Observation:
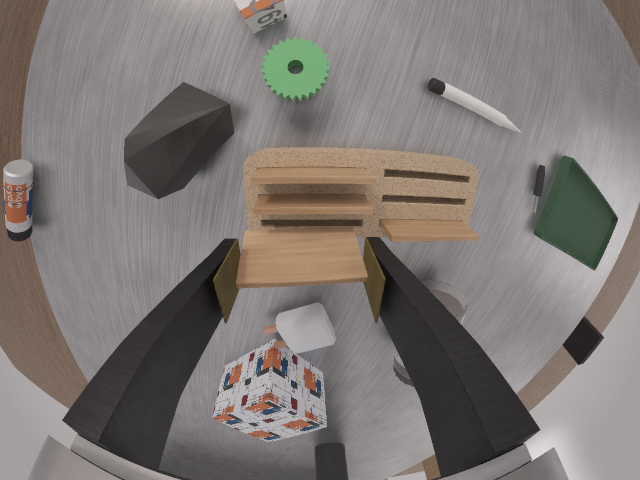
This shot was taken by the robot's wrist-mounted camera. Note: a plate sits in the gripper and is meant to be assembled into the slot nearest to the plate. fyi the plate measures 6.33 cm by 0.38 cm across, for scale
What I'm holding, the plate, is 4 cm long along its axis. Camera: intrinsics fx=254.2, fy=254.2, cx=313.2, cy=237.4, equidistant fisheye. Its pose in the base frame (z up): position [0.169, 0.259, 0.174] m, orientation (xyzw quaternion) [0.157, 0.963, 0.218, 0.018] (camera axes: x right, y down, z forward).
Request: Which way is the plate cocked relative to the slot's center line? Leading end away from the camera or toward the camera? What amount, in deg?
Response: toward, 16 deg
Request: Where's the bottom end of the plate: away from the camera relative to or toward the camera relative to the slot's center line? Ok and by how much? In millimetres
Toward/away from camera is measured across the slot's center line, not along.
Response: toward, 0.2 mm
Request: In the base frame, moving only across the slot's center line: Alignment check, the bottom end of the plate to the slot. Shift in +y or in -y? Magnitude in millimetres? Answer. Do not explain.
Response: +y, 2.7 mm
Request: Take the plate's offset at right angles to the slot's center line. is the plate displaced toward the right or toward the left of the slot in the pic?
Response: toward the left
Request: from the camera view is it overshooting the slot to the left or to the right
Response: to the left
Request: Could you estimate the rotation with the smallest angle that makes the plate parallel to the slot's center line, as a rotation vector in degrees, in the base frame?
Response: [16, -2, 0]
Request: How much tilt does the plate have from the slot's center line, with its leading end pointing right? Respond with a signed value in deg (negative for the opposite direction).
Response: -3
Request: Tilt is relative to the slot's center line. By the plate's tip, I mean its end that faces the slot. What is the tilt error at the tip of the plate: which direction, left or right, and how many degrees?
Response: Left, 3°
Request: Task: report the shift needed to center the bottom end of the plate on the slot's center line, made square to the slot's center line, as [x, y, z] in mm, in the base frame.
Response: [-7.5, 2.7, 0.0]
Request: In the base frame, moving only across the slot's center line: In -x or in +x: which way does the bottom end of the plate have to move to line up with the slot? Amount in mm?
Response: -x, 7.5 mm
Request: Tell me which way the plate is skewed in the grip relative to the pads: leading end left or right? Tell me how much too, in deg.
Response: left, 4 deg
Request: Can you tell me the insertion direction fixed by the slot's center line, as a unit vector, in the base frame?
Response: [0.00, 0.00, -1.00]
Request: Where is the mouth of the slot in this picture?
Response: (312, 223)
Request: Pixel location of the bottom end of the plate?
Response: (298, 230)
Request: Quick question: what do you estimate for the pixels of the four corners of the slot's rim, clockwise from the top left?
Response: (260, 220), (362, 219), (362, 226), (261, 227)
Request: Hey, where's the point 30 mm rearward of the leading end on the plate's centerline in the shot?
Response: (301, 268)
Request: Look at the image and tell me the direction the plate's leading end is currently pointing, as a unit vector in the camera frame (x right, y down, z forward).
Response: [-0.08, -0.65, 0.75]
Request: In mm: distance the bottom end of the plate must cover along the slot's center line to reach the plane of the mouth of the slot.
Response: 11.5 mm
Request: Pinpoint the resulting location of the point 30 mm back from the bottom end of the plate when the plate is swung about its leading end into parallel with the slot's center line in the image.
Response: (297, 255)
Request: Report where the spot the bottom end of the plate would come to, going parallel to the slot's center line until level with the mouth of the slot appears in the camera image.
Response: (299, 223)
